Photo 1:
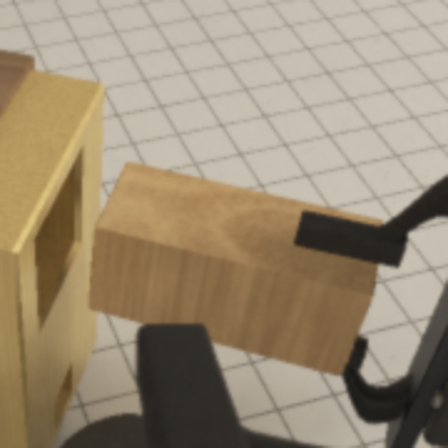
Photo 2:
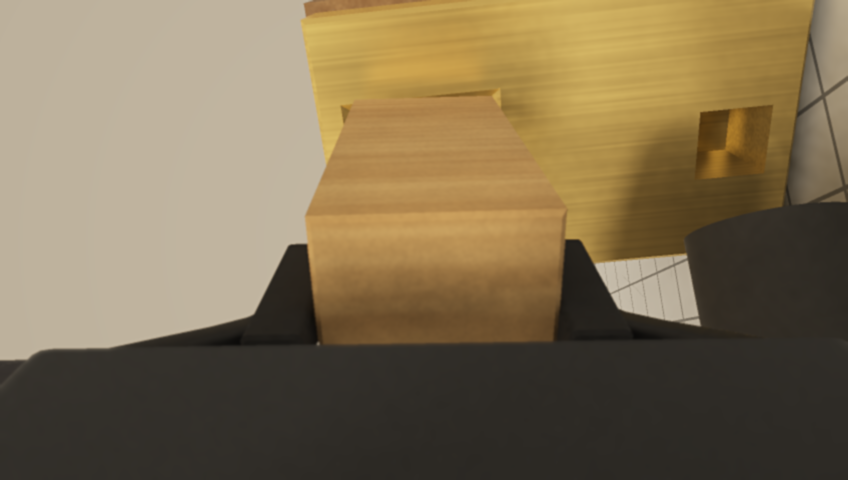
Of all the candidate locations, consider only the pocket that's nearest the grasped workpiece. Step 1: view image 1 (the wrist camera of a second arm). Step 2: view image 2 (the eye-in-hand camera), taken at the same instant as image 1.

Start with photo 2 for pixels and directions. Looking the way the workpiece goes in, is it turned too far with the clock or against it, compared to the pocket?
With it
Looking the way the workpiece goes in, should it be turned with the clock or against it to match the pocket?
Against it
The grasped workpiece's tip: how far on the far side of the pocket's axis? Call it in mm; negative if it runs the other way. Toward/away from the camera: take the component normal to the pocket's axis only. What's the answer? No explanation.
-7
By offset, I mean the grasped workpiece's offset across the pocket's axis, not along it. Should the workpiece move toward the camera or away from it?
away
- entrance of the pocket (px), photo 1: (60, 241)
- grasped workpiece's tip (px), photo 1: (106, 235)
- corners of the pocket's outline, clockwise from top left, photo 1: (80, 154), (80, 243), (41, 326), (36, 239)
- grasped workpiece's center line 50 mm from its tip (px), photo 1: (275, 277)
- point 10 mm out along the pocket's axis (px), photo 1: (93, 249)
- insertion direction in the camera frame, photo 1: [-0.94, -0.25, 0.23]
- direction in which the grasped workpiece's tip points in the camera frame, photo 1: [-0.94, -0.26, 0.21]
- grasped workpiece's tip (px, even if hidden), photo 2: (424, 163)
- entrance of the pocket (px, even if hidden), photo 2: (427, 173)
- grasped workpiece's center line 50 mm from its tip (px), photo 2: (431, 249)
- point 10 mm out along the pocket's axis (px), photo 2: (428, 185)
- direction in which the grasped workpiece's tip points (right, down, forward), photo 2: [-0.02, -0.41, 0.91]
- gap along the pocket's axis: 12 mm
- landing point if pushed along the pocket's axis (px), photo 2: (424, 149)
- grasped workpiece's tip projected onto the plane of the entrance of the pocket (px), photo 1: (67, 226)
